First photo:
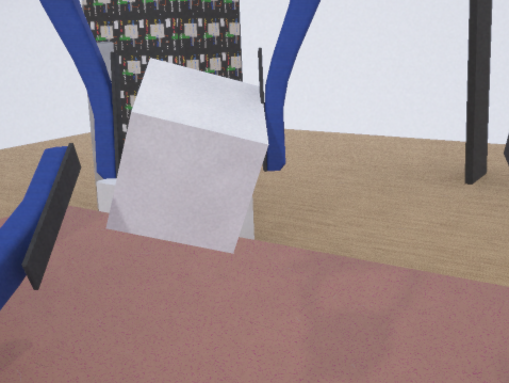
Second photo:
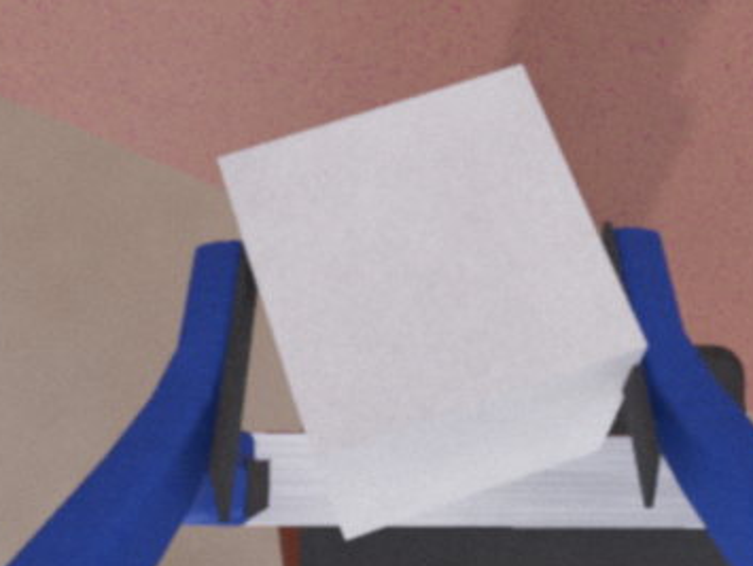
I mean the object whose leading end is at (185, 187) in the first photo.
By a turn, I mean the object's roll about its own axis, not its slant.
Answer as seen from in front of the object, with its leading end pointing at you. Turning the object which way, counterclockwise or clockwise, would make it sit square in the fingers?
counterclockwise

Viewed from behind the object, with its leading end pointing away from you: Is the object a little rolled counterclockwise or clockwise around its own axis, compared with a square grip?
counterclockwise

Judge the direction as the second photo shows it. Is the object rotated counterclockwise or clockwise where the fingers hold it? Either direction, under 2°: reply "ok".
counterclockwise

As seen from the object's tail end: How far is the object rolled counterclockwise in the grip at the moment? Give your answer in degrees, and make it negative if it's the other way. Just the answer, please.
17.6

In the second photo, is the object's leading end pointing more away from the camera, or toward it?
away
